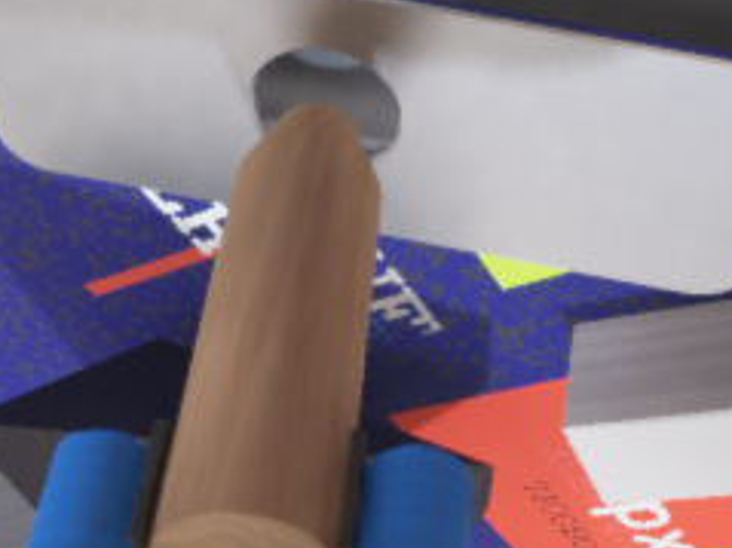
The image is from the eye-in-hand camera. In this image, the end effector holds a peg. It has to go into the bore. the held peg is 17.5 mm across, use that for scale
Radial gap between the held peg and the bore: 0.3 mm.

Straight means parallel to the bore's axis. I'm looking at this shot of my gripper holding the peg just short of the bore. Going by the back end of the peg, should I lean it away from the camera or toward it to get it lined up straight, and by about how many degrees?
Away from the camera, 9°
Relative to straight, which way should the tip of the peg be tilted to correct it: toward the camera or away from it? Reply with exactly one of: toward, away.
toward
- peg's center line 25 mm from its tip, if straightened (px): (273, 300)
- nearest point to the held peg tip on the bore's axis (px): (318, 135)
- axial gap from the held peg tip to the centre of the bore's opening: 3.9 mm
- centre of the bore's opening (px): (324, 113)
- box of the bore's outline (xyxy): [253, 52, 397, 168]
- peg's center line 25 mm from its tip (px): (293, 280)
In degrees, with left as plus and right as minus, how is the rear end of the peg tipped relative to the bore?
-3°
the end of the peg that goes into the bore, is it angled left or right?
left
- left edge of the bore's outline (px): (253, 91)
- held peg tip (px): (317, 140)
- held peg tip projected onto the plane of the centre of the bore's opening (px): (323, 118)
